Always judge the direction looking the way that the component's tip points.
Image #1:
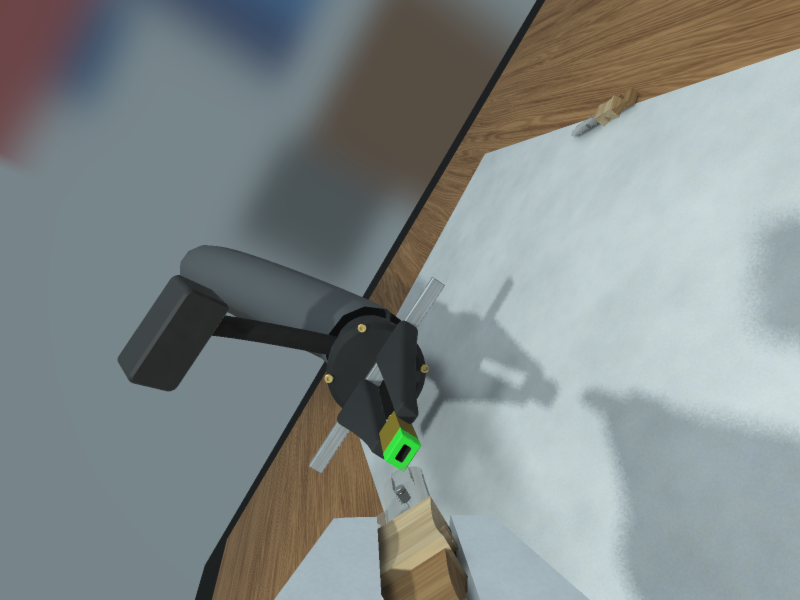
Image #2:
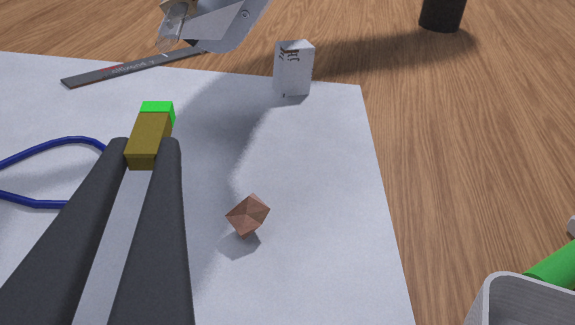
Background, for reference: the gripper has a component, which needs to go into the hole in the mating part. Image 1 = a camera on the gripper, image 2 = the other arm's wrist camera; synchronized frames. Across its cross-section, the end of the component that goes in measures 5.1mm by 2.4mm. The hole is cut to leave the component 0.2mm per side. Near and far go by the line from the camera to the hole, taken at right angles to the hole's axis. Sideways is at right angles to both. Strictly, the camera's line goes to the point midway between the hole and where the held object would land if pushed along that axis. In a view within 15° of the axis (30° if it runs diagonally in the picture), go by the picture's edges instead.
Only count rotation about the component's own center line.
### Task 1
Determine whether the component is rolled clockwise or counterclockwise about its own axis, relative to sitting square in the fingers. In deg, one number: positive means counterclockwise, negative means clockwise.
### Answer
32.0
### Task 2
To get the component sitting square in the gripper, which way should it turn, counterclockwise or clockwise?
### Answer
Clockwise
